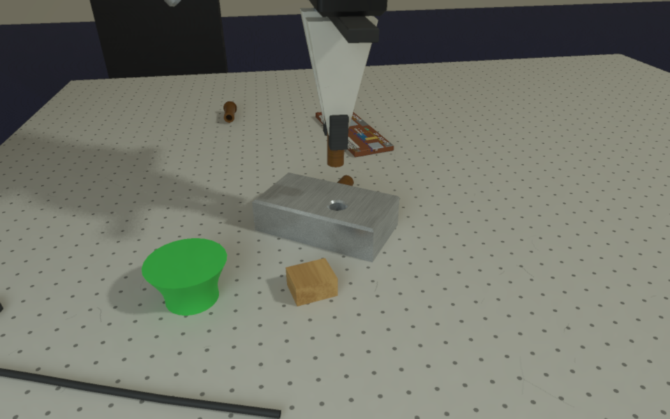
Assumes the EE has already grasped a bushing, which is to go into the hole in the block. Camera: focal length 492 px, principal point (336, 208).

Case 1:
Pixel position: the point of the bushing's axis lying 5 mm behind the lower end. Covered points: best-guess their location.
(335, 156)
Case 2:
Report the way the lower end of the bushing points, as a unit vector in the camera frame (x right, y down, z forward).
[-0.02, 0.85, 0.53]
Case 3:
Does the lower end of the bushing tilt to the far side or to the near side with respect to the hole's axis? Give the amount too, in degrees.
far side, 1°
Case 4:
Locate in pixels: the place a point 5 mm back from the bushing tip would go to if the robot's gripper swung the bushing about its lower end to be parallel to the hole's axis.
(335, 156)
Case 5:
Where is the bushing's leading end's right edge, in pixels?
(343, 163)
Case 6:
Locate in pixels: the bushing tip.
(335, 163)
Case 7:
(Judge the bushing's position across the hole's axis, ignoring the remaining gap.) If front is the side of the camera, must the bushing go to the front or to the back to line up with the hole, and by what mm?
To the front, 5.8 mm.
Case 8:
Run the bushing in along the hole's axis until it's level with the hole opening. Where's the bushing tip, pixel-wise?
(335, 200)
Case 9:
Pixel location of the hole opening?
(337, 205)
